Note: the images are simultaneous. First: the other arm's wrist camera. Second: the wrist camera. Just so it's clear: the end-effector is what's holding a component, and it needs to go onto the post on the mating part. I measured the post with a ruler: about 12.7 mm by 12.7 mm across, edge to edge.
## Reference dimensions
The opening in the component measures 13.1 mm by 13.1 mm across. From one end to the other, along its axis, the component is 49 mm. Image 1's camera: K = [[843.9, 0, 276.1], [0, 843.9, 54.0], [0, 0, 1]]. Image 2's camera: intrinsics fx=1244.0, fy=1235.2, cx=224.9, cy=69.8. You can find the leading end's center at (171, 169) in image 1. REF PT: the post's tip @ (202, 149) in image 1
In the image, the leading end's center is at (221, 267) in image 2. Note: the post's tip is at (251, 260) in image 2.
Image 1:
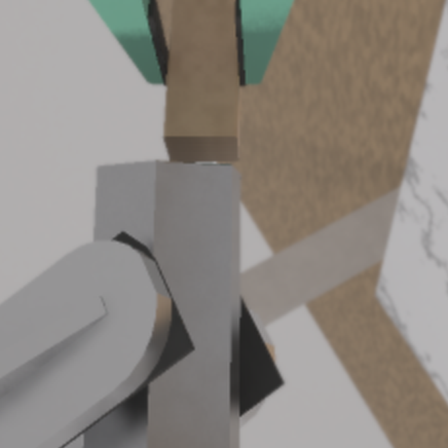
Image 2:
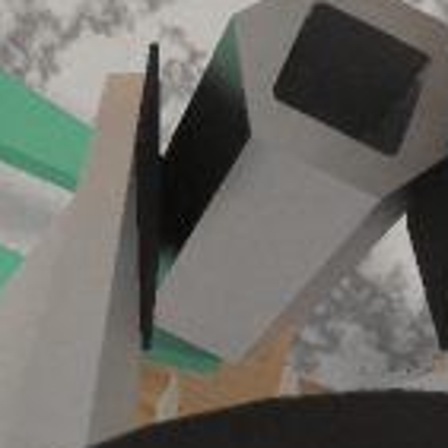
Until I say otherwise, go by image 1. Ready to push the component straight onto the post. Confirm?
No. Swing the component's tail end 13° to the near side, pivoting on its leading end. Turn it 5° clockwise, as seen from its tail end. Move the component 5 mm right and 2 mm to the far side. Then guide it straight on.
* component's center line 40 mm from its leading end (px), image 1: (164, 420)
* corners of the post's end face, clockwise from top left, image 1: (162, 136), (237, 136), (239, 162), (170, 161)
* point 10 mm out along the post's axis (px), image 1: (200, 204)
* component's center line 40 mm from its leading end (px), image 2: (324, 119)
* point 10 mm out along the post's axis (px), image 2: (257, 222)
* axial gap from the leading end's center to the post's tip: 4 mm
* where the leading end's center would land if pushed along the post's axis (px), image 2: (219, 283)
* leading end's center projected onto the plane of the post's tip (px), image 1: (173, 144)

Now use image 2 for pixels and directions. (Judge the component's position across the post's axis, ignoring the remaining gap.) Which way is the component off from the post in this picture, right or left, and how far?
Left, 4 mm

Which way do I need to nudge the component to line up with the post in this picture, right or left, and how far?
Right, 4 mm
